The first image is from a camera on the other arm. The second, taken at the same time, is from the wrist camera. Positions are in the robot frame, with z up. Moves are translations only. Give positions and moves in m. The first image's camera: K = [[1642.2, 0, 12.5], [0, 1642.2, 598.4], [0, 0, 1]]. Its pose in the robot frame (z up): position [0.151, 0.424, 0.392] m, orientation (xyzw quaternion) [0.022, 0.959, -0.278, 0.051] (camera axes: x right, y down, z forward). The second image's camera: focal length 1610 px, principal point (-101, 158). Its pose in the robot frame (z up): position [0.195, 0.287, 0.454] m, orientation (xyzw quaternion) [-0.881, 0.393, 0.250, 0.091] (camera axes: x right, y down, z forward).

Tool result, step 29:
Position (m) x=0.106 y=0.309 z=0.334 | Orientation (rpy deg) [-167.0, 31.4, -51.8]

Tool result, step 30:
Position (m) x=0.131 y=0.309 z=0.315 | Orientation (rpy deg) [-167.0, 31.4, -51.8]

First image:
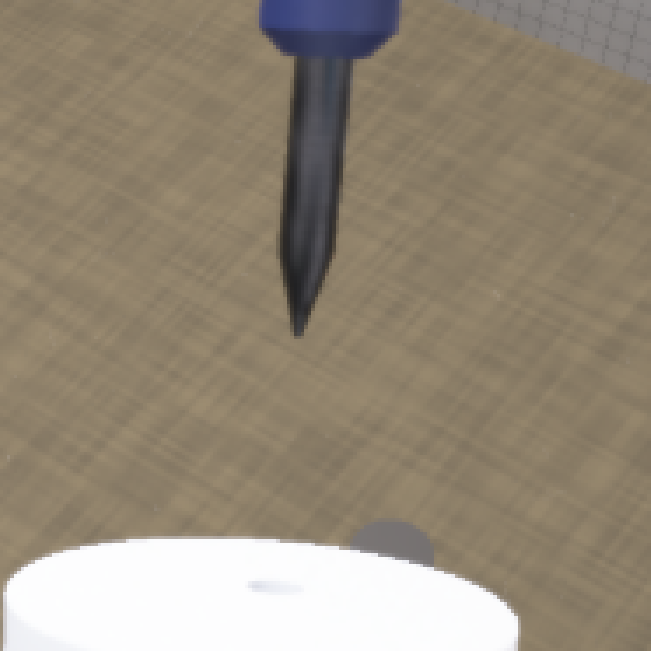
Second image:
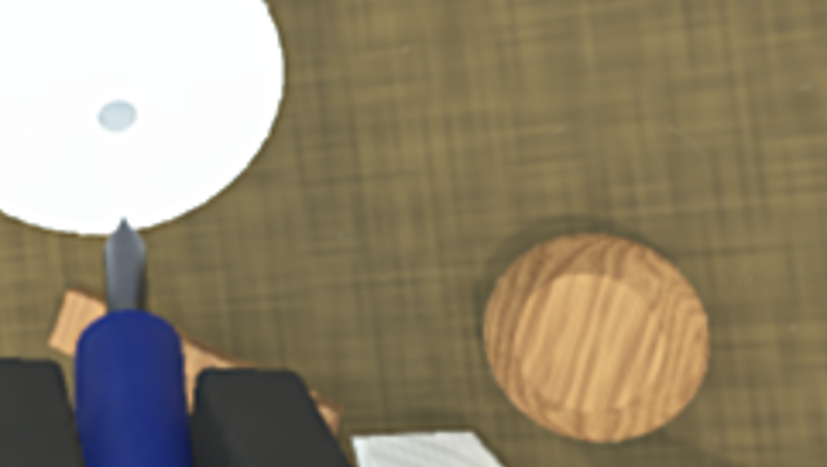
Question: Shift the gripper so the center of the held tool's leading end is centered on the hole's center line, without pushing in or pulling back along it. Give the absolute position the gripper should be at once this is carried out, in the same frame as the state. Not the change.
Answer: x=0.131 y=0.308 z=0.314
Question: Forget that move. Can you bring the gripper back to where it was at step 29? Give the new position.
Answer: x=0.106 y=0.309 z=0.334
